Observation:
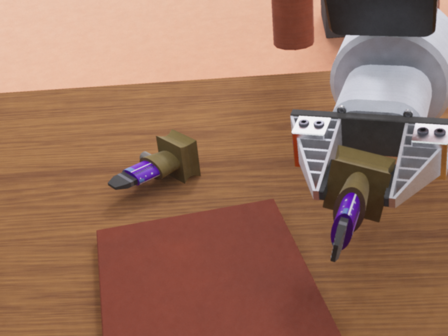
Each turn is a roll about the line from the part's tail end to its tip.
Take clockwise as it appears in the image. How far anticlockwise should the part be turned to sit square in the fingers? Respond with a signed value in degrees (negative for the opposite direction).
11

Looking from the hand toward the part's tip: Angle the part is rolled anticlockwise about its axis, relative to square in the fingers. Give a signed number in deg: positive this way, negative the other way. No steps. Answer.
11

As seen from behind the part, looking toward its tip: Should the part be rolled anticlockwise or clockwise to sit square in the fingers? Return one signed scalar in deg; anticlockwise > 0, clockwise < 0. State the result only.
-11
